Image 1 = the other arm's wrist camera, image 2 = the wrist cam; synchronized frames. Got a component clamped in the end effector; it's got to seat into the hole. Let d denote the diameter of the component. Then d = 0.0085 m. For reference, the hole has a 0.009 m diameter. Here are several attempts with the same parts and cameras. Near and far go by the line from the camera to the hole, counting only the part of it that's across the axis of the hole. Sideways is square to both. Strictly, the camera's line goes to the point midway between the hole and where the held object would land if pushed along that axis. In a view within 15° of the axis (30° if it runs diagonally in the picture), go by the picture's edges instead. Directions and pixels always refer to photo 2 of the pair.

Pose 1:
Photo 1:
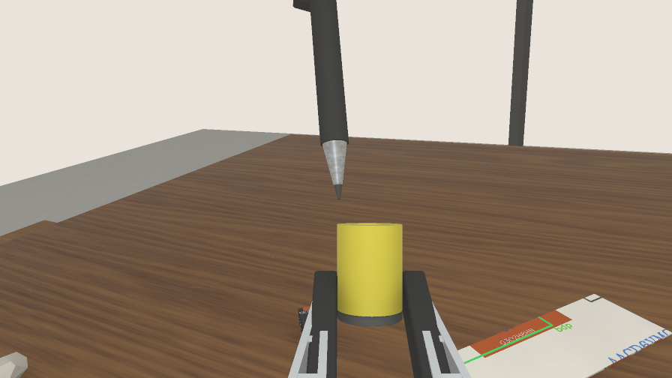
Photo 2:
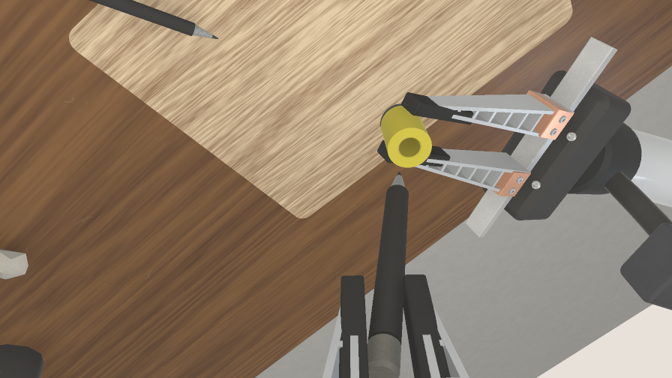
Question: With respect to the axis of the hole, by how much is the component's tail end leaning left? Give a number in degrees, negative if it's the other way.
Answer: +10
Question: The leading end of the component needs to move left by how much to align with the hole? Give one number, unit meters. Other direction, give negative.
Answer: -0.0072
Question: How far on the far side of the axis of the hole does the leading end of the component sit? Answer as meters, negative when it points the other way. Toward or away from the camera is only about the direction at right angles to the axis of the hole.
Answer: +0.0052
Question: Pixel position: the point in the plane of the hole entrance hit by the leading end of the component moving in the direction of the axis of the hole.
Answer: [396, 163]

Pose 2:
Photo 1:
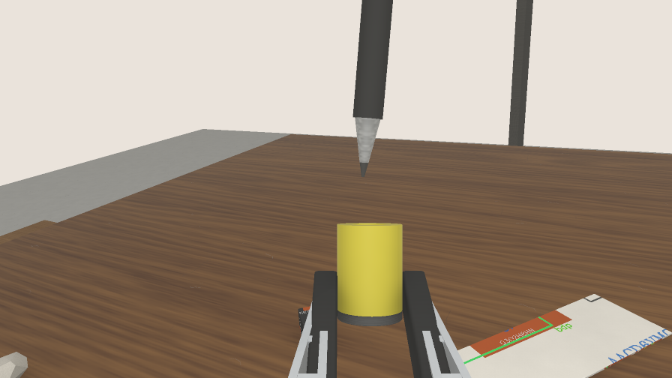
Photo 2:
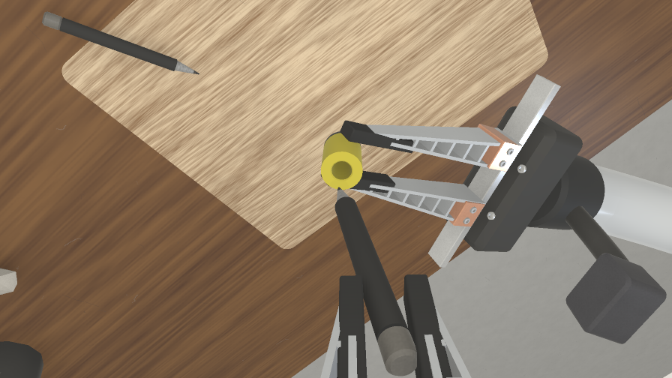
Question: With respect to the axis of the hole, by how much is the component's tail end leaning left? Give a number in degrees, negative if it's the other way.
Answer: -10
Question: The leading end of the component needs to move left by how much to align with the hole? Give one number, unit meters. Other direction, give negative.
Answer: -0.0010
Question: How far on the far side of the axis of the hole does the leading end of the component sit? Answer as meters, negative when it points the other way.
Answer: +0.0016
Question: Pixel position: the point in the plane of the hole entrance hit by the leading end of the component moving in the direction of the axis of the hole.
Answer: [339, 174]

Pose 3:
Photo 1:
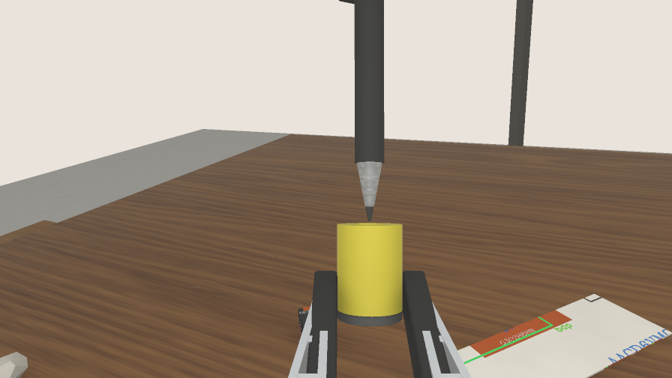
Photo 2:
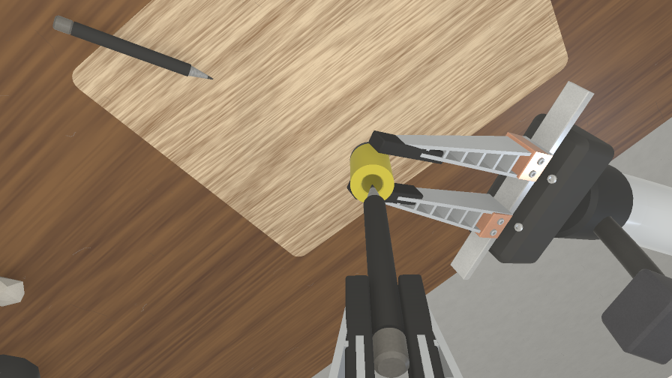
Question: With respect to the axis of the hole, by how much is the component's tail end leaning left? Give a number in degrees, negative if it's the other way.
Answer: 0
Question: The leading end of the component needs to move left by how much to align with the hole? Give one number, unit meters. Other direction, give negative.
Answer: 0.0000
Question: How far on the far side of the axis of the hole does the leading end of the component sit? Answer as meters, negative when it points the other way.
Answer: 0.0000
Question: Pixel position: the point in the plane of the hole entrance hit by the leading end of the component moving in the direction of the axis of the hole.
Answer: [372, 184]

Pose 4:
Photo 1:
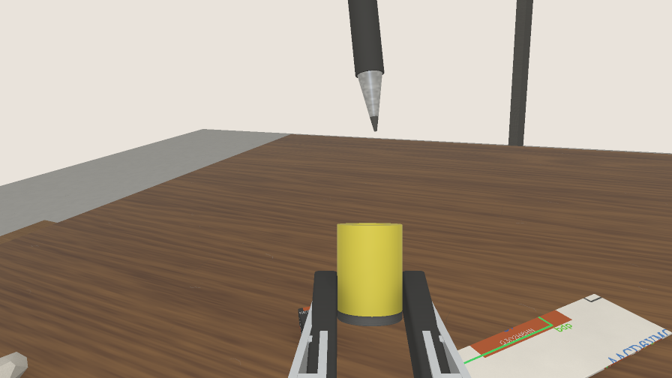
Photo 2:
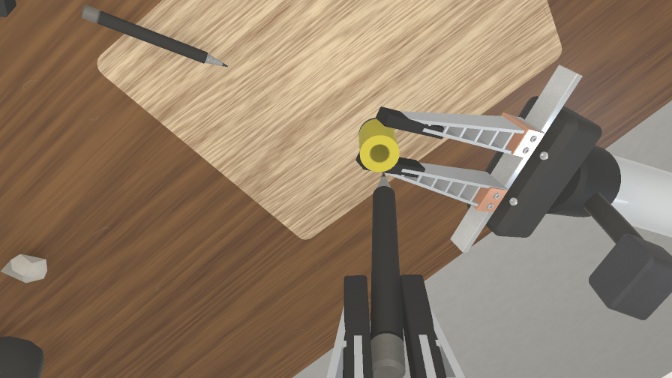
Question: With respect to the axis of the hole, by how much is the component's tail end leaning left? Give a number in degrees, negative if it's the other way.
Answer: +4
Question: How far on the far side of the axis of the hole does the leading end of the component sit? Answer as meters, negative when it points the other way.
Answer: -0.0020
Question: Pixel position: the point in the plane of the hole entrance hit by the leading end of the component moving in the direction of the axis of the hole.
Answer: [379, 149]
